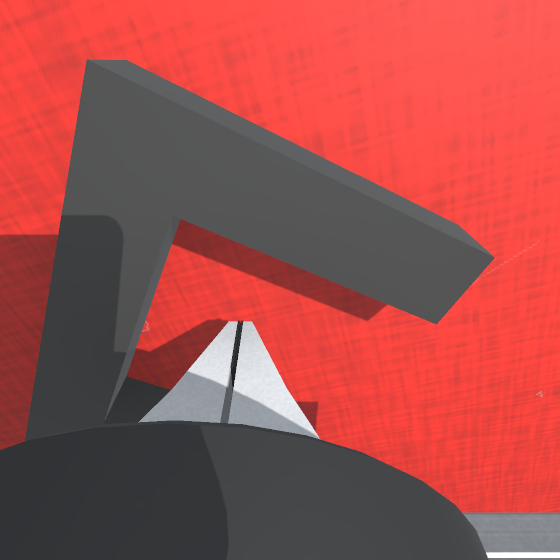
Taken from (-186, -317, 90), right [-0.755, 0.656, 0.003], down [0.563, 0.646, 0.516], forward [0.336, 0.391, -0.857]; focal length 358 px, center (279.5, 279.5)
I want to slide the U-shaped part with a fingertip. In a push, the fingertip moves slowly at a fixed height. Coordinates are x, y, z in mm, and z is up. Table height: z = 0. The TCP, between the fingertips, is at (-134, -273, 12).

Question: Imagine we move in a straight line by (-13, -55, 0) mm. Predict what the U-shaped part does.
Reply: It slides, and turns counterclockwise by about 15° (seen from above).

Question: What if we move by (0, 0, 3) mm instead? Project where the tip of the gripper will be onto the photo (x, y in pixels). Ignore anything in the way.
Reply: (241, 350)
